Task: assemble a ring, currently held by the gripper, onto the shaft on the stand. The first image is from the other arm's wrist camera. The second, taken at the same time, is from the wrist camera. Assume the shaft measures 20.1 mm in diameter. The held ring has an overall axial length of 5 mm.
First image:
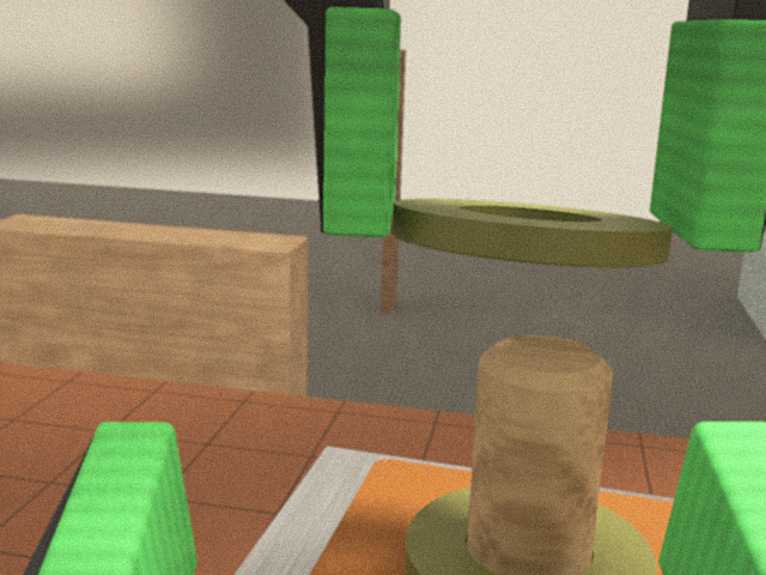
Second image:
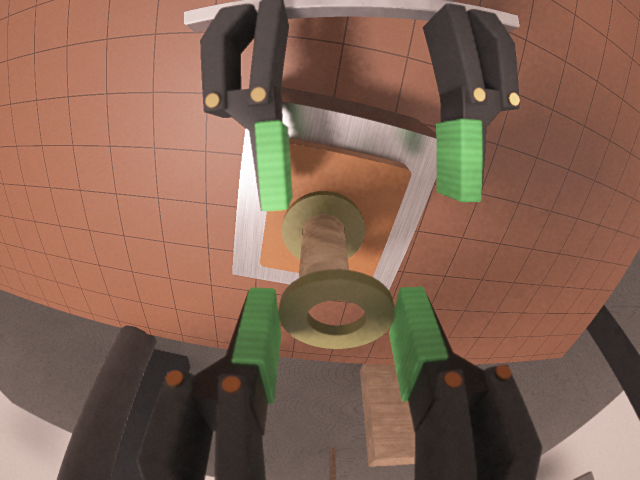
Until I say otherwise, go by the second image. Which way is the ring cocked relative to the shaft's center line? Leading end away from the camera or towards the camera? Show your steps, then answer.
Leading end at (336, 308)
10 mm back along its center line: (336, 332)
If it were straight, that would be at (337, 330)
The difference has a component of 2.1 px away from the camera
At about 1.93 px/mm, that's 2.1 / 1.93 = 1.1 mm
Its back end leans asin(1.1 / 10) = 6° that way, so its leading end points towards the camera
Answer: Towards

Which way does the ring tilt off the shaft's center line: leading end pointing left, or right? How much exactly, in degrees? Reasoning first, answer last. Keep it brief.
Leading end at (336, 308)
10 mm back along its center line: (336, 332)
If it were straight, that would be at (337, 330)
The difference has a component of 1.4 px left
At about 3.03 px/mm, that's 1.4 / 3.03 = 0.5 mm
Its back end leans asin(0.5 / 10) = 3° that way, so its leading end points right
Answer: 3° right

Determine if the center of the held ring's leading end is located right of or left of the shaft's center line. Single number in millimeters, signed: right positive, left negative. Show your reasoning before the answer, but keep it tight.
Leading end at (336, 308), shaft at (324, 277)
Gap along the axis ≈ 16.7 mm
Pushed straight on, it lands at (334, 278)
Its miss has a component of 10.7 px right
Scale that way ≈ 2.55 px/mm
Offset = 10.7 / 2.55 = 4.2 mm
Answer: +4.2

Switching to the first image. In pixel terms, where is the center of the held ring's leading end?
(526, 244)

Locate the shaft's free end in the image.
(546, 353)

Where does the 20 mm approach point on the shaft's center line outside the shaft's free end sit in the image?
(557, 224)

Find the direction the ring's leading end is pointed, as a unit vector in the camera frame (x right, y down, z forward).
[-0.08, 0.98, 0.18]

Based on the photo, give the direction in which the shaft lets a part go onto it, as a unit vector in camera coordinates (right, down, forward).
[-0.03, 0.96, 0.28]

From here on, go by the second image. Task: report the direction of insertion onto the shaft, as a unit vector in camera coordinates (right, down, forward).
[0.00, -0.55, 0.84]

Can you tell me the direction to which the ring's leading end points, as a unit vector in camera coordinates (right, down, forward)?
[0.04, -0.64, 0.77]

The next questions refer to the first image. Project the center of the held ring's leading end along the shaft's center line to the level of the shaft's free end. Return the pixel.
(518, 351)
